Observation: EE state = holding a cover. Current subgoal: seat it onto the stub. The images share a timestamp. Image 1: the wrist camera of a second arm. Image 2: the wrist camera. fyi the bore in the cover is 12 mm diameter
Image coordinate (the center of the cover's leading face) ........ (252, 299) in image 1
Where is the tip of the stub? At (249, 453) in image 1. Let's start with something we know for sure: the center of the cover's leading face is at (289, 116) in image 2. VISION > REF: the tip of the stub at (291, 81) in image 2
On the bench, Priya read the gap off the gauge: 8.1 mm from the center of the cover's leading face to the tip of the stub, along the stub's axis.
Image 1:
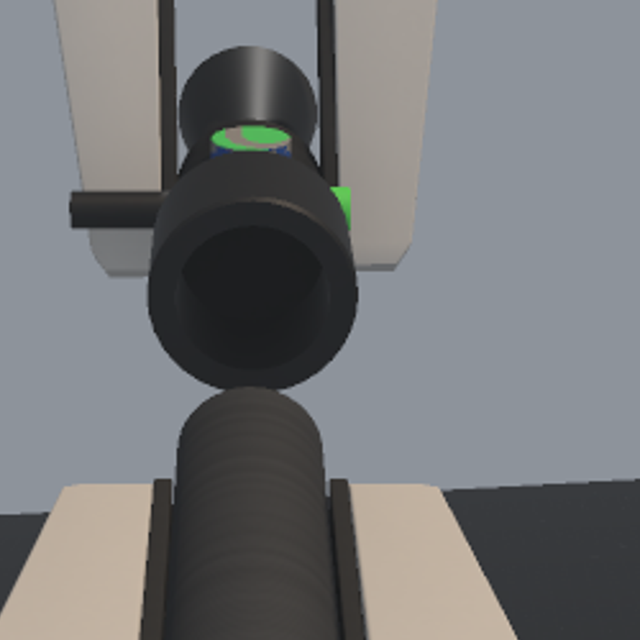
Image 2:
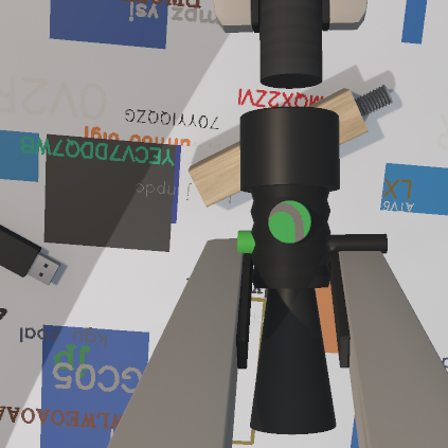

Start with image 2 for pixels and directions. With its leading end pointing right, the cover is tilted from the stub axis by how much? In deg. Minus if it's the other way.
0
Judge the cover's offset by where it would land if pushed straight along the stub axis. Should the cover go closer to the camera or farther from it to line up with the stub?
Farther
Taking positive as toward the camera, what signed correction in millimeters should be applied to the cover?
-9 mm
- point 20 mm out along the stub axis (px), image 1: (248, 350)
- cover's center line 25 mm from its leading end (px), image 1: (249, 196)
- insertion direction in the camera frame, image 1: [0.00, 0.45, -0.89]
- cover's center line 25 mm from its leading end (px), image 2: (291, 266)
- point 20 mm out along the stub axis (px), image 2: (292, 193)
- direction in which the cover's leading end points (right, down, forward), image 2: [-0.01, -1.00, 0.03]
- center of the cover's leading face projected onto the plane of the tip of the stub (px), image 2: (288, 67)
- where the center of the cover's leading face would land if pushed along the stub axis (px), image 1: (253, 339)
